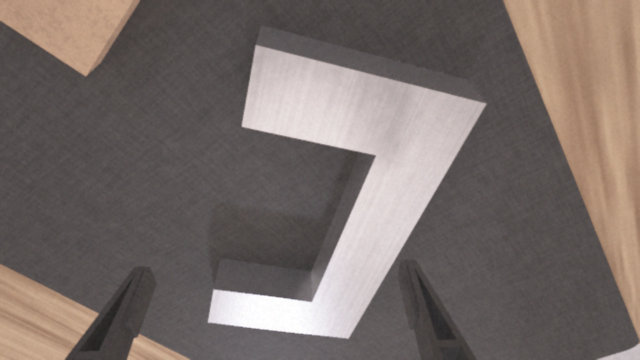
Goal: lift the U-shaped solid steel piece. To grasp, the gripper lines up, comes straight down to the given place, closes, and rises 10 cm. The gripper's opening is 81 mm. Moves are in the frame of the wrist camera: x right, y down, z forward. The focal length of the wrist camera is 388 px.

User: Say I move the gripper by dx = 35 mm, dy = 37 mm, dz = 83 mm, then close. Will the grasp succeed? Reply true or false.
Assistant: false
